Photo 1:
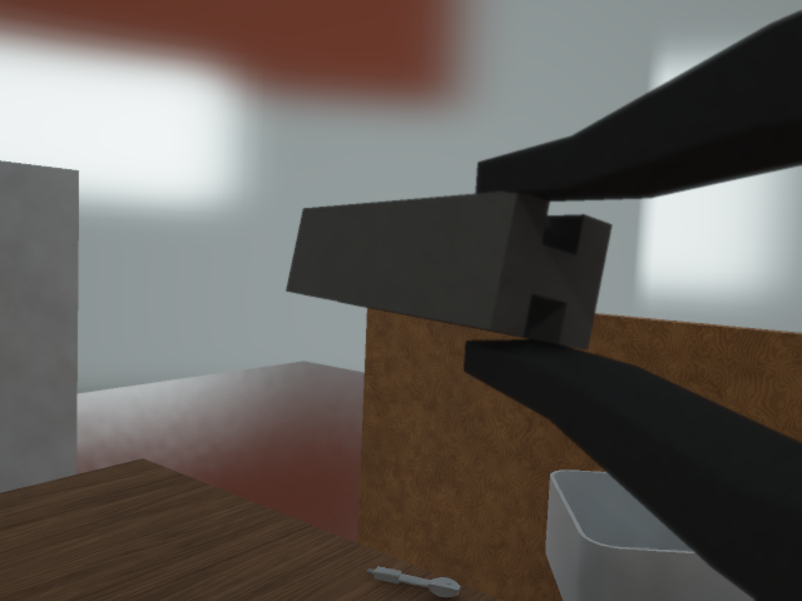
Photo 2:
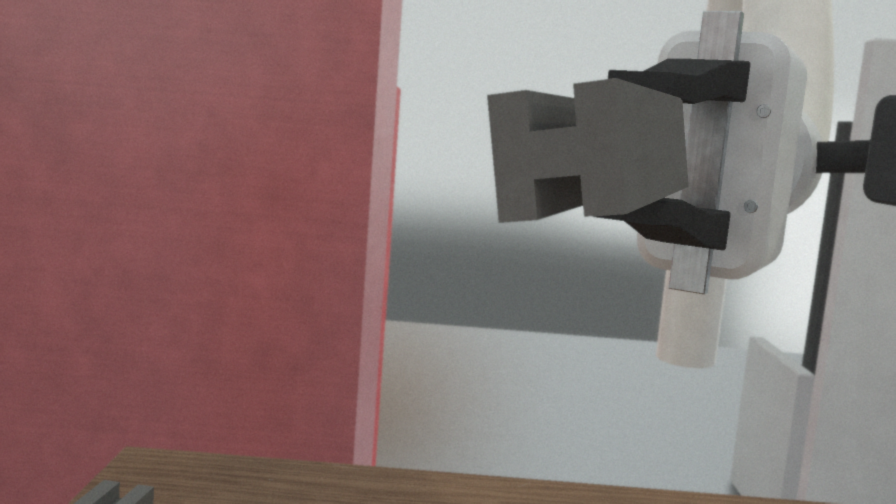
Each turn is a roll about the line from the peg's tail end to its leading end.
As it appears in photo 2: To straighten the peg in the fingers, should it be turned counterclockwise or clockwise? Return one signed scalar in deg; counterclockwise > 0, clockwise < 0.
-10.8
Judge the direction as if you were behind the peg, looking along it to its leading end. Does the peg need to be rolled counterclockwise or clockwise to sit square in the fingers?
counterclockwise
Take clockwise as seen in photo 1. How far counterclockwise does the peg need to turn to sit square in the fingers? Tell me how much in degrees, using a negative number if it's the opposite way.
10.8
